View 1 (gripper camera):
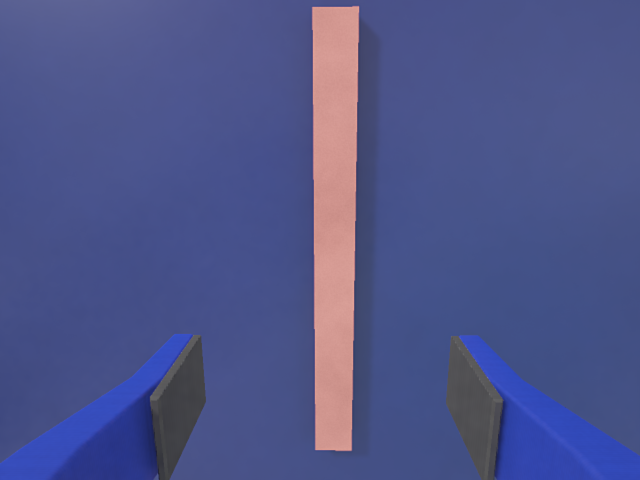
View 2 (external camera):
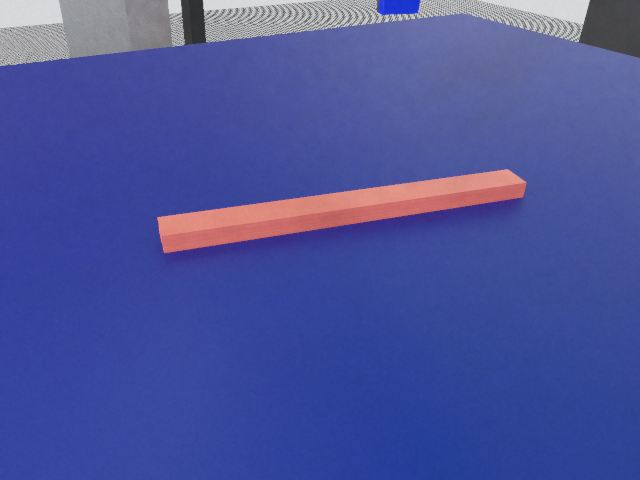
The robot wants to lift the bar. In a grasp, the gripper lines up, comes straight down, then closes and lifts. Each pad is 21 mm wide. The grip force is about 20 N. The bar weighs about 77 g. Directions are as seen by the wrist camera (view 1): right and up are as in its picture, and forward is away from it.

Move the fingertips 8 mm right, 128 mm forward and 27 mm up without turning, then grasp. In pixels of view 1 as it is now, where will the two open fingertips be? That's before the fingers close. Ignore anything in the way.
(279, 254) and (393, 255)

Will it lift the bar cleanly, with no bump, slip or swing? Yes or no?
No

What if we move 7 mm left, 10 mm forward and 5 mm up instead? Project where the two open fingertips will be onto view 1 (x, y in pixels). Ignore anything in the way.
(189, 340) and (412, 341)

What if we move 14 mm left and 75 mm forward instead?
(220, 317) and (366, 318)

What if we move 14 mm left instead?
(154, 368) and (397, 370)
